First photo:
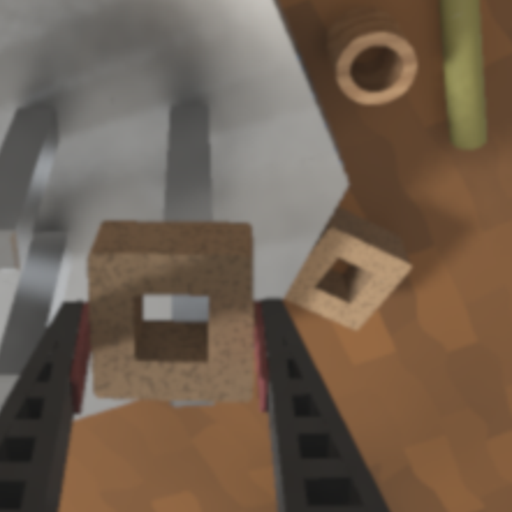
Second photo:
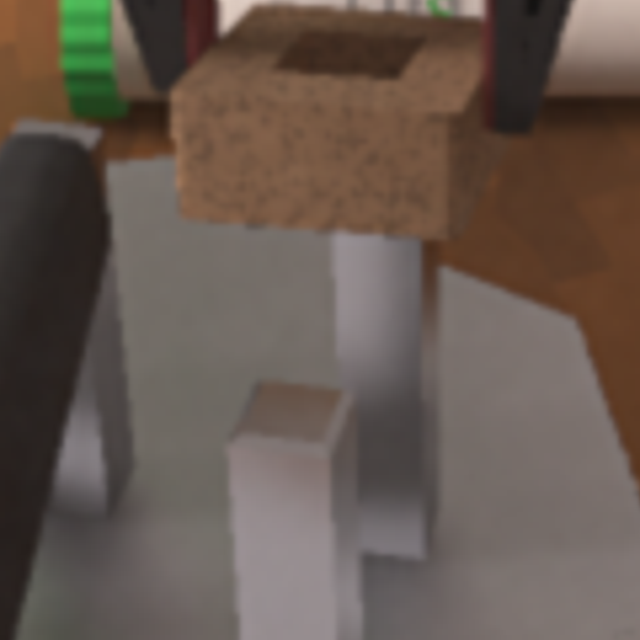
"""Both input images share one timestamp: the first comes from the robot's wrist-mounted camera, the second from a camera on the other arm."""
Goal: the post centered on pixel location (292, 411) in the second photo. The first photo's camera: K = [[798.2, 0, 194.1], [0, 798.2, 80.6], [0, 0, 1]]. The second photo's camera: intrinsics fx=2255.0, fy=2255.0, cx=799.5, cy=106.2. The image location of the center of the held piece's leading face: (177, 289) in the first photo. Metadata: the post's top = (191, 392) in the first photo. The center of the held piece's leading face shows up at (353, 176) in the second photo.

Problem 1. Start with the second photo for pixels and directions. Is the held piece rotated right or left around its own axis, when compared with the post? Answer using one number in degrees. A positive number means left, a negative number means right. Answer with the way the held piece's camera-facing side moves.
0
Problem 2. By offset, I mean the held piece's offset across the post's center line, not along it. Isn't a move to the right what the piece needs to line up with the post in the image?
No
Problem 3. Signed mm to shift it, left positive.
7.4 mm
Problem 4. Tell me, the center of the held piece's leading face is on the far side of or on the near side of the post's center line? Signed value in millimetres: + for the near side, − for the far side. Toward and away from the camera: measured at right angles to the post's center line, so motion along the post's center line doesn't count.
-34.8
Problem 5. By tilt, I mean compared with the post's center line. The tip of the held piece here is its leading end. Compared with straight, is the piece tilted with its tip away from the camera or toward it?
It's tilted with its tip toward the camera.
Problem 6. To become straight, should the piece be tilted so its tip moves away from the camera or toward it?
It should be tilted so its tip moves away from the camera.
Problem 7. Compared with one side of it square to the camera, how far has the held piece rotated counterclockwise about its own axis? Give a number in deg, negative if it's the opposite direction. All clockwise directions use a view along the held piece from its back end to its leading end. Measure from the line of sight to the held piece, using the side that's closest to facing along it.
-15
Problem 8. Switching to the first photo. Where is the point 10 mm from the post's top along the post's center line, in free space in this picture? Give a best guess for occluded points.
(191, 428)
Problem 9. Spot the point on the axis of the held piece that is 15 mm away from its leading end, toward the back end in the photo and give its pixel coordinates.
(171, 329)
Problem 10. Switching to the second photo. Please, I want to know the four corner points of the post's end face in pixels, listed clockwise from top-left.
(263, 380), (343, 389), (322, 443), (239, 433)
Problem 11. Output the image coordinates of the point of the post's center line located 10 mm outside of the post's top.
(288, 335)
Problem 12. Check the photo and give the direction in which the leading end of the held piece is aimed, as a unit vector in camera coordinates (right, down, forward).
[-0.05, 0.93, 0.36]
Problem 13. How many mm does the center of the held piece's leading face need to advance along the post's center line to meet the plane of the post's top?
5.0 mm
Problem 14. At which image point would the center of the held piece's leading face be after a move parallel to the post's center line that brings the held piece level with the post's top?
(354, 211)
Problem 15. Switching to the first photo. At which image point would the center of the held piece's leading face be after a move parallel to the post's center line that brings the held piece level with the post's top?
(177, 274)
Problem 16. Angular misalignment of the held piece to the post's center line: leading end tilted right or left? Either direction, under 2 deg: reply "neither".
Right
